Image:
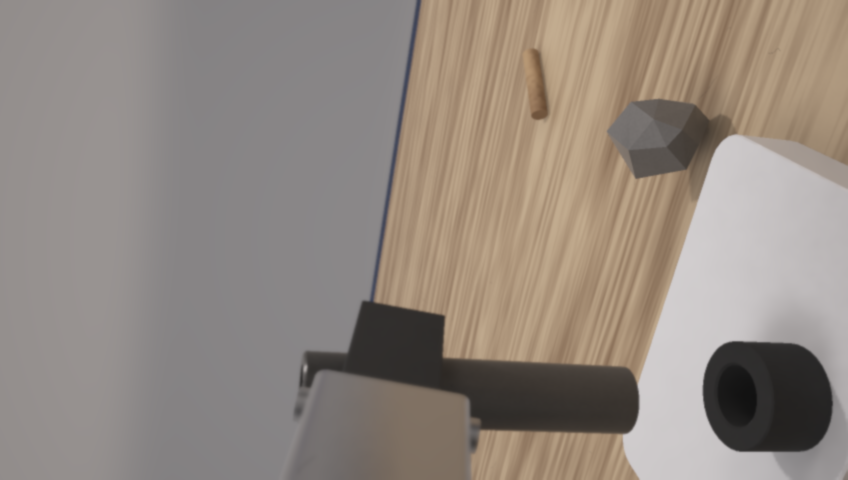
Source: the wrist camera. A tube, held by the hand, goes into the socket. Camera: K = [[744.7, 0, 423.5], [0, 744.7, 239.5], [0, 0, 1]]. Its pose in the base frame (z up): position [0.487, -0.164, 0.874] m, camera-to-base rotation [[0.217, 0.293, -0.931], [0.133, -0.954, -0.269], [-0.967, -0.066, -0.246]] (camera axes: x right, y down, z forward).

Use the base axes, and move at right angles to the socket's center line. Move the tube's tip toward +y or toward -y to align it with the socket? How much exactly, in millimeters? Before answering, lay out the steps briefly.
Move toward the bottom of the picture ≈ -1.4 mm, along [0.47, -0.88, 0.00]
Move further from the camera ≈ 11.9 mm, along [-0.88, -0.47, 0.00]
y: -1.4 × -0.88 + 11.9 × -0.47 = -4.4 mm
So: 4.4 mm -y
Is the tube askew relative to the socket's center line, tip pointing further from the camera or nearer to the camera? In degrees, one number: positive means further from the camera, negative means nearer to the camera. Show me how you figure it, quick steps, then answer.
Tip at [622, 400]
30 mm back along its center line: [489, 394]
If it were straight, that would be at [491, 398]
The difference has a component of 1.3 px further from the camera
At about 1.64 px/mm, that's 1.3 / 1.64 = 0.8 mm
Its back end leans asin(0.8 / 30) = 2° that way, so its tip points nearer to the camera
So: -2
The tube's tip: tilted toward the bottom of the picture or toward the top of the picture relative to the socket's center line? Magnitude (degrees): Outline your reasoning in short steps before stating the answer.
Tip at [622, 400]
30 mm back along its center line: [489, 394]
If it were straight, that would be at [491, 398]
The difference has a component of 3.3 px toward the top of the picture
At about 4.96 px/mm, that's 3.3 / 4.96 = 0.7 mm
Its back end leans asin(0.7 / 30) = 1° that way, so its tip points toward the bottom of the picture
So: 1° down
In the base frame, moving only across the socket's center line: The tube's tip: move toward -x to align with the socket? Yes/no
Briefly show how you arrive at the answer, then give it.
Move toward the bottom of the picture ≈ -1.4 mm, along [0.47, -0.88, 0.00]
Move further from the camera ≈ 11.9 mm, along [-0.88, -0.47, 0.00]
x: -1.4 × 0.47 + 11.9 × -0.88 = -11.1 mm
So: Yes
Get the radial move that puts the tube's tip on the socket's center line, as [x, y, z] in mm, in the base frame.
[-11.1, -4.4, 0.0]
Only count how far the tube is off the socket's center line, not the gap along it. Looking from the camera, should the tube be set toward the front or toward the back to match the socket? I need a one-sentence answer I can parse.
It should be set toward the back.
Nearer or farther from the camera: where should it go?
farther
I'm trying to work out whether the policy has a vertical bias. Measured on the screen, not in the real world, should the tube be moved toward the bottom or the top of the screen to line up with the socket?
Top
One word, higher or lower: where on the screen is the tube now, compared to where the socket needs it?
lower
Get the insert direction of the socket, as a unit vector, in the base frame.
[0.00, 0.00, -1.00]
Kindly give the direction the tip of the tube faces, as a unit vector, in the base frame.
[0.03, -0.01, -1.00]
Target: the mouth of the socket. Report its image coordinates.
[734, 395]
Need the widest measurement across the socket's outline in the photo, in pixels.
63
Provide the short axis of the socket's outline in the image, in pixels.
39
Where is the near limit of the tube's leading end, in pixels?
[639, 400]
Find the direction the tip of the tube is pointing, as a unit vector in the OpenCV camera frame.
[0.97, 0.08, 0.22]
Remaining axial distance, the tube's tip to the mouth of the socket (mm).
36.8 mm
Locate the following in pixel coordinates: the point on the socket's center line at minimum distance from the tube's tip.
[596, 393]
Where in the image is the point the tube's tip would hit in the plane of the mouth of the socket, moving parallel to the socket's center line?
[769, 402]
